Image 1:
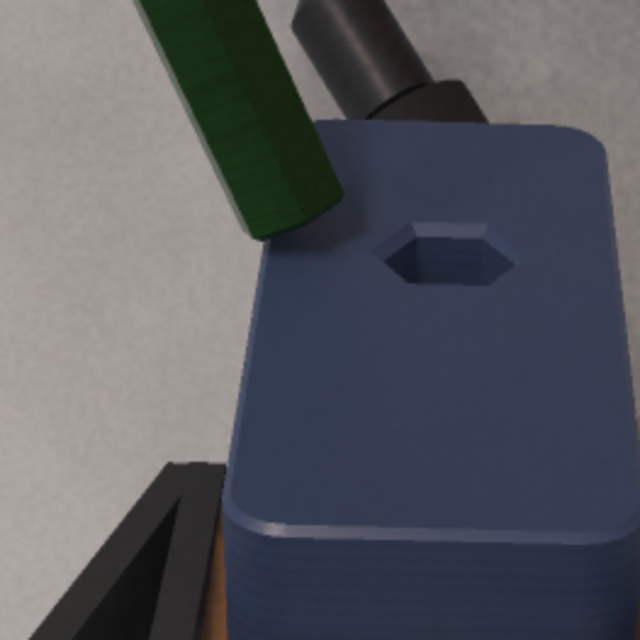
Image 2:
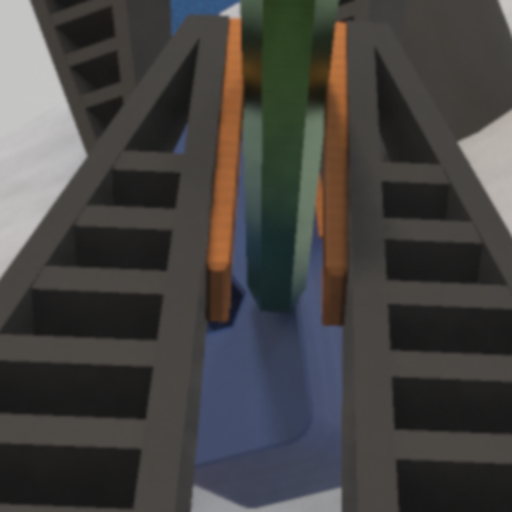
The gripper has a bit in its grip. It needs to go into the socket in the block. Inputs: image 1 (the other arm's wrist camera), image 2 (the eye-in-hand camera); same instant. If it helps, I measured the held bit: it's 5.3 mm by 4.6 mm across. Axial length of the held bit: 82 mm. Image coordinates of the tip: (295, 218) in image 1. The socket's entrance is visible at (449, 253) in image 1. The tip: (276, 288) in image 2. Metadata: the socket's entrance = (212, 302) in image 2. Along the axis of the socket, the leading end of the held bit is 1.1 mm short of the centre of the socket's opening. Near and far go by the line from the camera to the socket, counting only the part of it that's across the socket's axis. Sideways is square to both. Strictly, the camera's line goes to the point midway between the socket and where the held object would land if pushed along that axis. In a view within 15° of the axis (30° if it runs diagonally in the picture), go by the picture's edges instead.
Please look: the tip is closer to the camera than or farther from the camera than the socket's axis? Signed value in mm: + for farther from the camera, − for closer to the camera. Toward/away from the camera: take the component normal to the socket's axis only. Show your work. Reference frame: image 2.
Image 2: tip at (276, 288), socket at (212, 302)
Image 1: tip at (295, 218), socket at (449, 253)
Let g be the gap along the axis, d the offset away from image 2's camera, and s the offset downward in image 2
s ≈ -4.4 mm
In image 2 it looks -4.0 mm out along the axis: 0.55 g + 0.84 d + 0.02 s = -4.0
In image 1 it looks 1.4 mm out along the axis: 0.9 g - 0.32 d + 0.31 s = 1.4
Solving: g = 1.1 mm, d = -5.4 mm
=> -5.4
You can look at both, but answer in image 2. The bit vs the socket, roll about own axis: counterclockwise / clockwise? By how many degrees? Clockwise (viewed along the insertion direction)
11 degrees clockwise
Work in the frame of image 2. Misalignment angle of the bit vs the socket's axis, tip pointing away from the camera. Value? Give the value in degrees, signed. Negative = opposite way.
24
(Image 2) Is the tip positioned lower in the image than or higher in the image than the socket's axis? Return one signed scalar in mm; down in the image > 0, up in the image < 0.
-4.4
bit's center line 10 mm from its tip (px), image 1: (198, 9)
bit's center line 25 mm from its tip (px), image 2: (279, 205)
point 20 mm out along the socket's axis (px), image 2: (100, 228)
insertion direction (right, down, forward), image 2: [0.41, 0.38, 0.83]
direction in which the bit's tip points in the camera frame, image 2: [-0.03, 0.33, 0.94]
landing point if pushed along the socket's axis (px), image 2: (281, 291)
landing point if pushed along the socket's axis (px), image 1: (296, 240)
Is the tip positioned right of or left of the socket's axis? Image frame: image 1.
left
